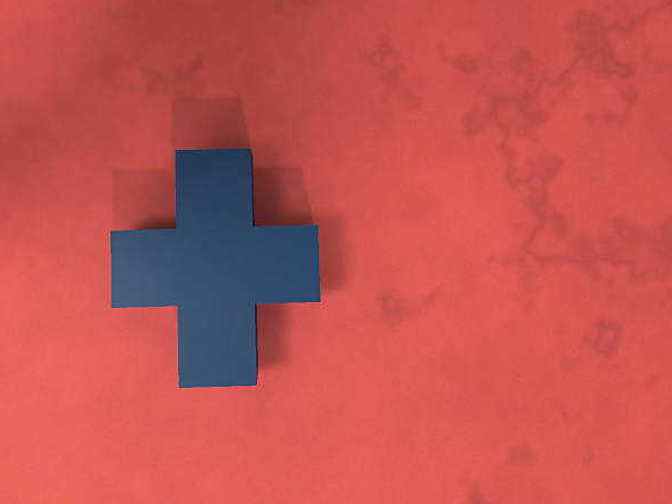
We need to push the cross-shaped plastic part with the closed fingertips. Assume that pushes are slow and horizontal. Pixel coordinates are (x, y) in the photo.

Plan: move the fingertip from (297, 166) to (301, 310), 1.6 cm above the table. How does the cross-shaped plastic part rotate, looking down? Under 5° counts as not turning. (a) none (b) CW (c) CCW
b
